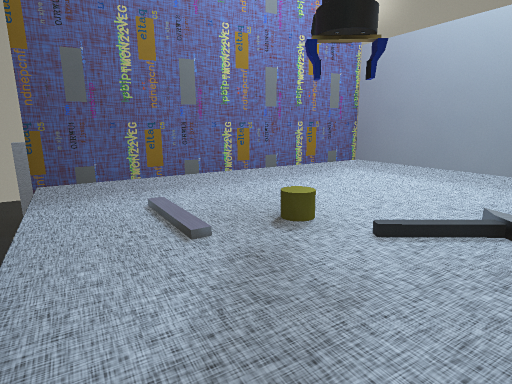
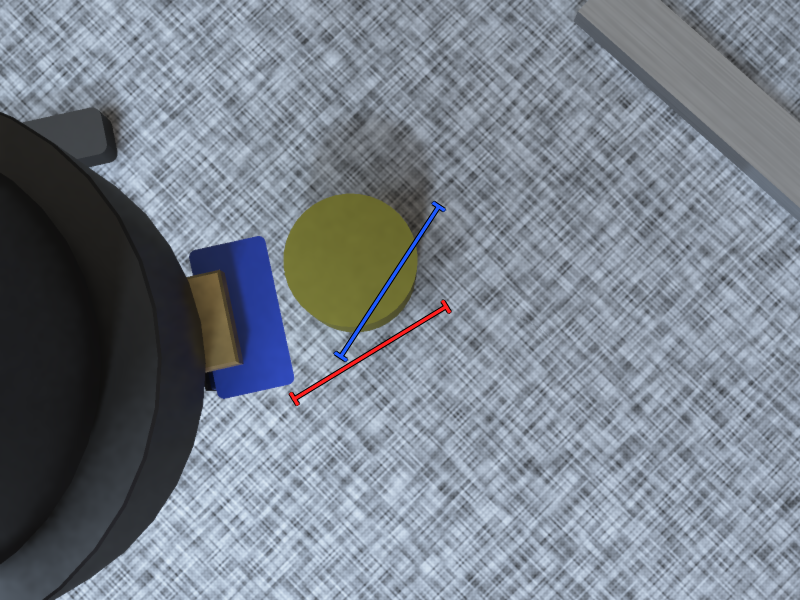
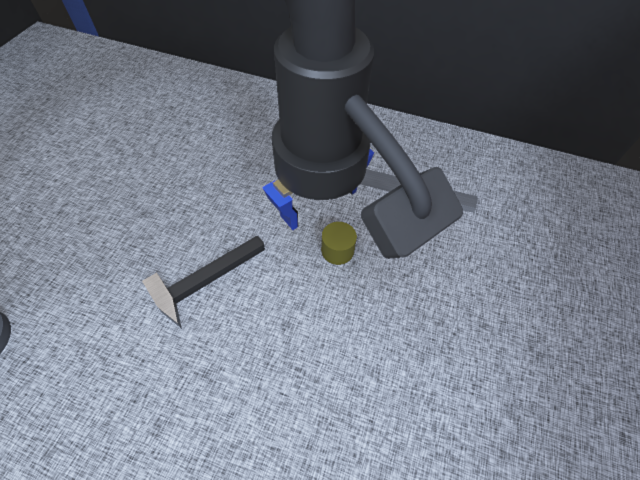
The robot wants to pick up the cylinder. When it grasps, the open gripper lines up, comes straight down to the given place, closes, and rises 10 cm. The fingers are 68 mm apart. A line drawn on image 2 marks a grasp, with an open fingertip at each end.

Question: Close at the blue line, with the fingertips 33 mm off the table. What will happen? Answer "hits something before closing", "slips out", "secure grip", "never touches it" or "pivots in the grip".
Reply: secure grip
